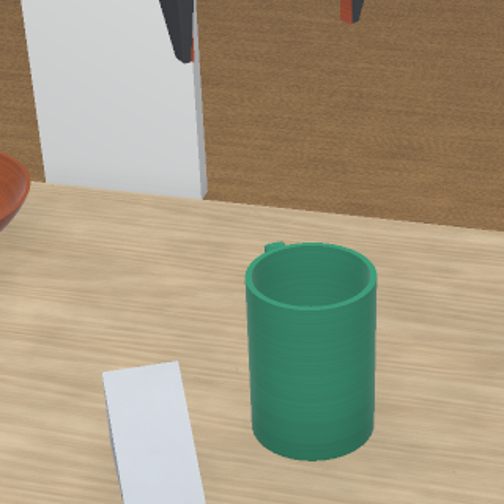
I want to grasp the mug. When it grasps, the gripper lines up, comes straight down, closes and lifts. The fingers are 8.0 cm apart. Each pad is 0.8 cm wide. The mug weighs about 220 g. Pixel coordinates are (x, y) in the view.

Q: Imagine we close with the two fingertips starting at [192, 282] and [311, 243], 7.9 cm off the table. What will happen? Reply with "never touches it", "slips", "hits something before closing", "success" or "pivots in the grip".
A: success
